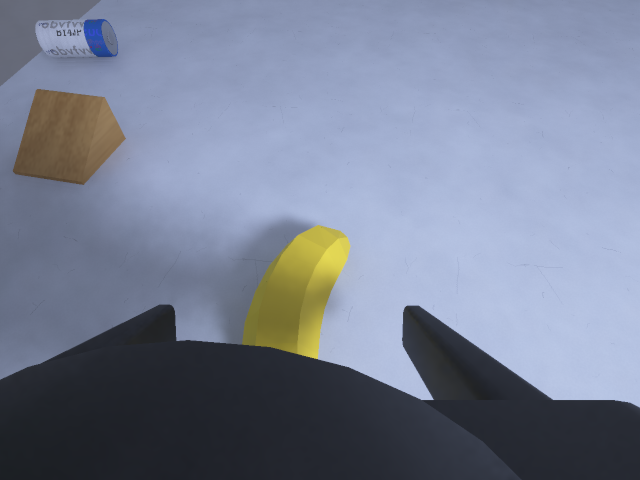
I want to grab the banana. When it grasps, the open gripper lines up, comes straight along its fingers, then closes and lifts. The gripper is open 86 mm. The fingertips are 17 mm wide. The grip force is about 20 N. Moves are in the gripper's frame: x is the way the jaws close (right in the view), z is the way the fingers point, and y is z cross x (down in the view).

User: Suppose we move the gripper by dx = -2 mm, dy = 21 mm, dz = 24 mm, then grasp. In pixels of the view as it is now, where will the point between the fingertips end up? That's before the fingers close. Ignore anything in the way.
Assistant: [290, 351]

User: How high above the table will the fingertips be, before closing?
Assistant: 12 mm

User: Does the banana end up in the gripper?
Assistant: Yes

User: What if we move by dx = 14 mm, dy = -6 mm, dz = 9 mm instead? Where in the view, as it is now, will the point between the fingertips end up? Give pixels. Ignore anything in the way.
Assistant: [325, 304]

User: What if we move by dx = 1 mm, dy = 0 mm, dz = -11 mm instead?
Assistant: [289, 337]

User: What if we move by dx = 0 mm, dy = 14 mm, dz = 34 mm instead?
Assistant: [295, 328]

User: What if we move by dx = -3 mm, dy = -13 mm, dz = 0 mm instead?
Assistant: [282, 292]

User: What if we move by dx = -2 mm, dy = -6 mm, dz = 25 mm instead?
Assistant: [289, 293]

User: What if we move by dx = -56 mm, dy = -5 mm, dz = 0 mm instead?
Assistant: [140, 312]

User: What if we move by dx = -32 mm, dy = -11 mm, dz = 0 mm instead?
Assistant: [204, 298]

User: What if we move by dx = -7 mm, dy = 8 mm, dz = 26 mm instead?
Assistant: [278, 320]
